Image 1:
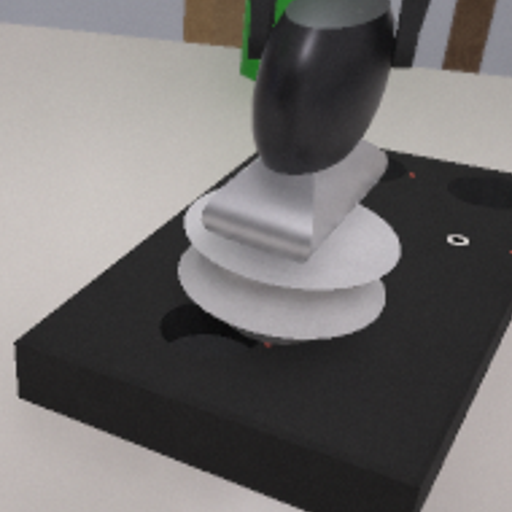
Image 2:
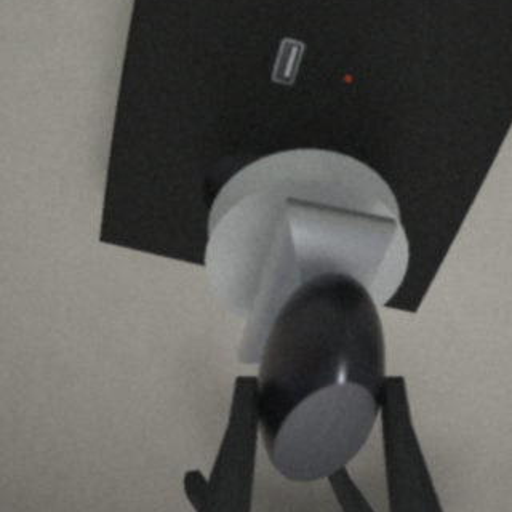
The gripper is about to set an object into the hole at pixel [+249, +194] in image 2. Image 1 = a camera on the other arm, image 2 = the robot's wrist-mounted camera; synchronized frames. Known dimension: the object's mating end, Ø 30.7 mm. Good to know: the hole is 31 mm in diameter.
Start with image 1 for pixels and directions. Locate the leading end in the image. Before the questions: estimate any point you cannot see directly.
[272, 314]
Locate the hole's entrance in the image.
[211, 327]
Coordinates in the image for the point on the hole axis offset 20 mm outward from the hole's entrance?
[215, 269]
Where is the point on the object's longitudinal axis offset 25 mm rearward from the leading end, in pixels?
[288, 239]
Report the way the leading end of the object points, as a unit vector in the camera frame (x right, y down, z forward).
[-0.04, 0.78, 0.63]
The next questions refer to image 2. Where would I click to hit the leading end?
[302, 207]
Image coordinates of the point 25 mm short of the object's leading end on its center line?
[307, 259]
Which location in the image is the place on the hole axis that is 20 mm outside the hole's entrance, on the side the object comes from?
[243, 231]
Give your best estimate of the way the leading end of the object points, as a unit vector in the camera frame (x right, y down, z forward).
[-0.07, -0.63, 0.77]
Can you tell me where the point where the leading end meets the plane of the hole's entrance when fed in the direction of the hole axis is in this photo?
[303, 194]
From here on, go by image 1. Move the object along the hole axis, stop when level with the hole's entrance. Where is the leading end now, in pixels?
[269, 335]
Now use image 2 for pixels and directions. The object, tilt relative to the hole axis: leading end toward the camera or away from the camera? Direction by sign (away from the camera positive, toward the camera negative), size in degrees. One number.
-1
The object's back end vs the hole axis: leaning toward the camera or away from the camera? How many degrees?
1° away
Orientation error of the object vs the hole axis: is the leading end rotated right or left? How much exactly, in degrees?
4° left
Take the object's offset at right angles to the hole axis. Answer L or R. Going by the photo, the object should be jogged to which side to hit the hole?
L
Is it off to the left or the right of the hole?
right
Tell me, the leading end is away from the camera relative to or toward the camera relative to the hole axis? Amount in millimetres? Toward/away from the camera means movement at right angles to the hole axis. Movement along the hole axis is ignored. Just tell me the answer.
2.2 mm toward
